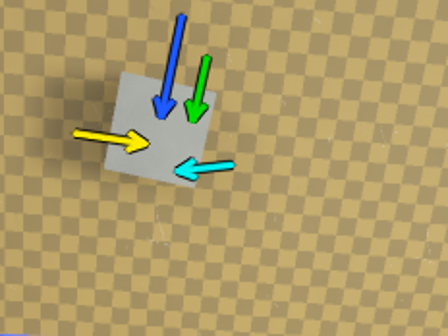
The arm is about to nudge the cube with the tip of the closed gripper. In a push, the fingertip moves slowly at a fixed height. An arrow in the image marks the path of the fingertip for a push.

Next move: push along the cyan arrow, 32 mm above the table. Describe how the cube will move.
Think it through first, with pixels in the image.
The push goes from (231, 165) to (178, 171).
In the image, it goes mostly left.
The center of mass is at (158, 130).
The push's line passes below the center of mass.
Pushing left, below the center of mass, turns it clockwise.
Answer: It slides, and turns clockwise by about 25° (seen from above).
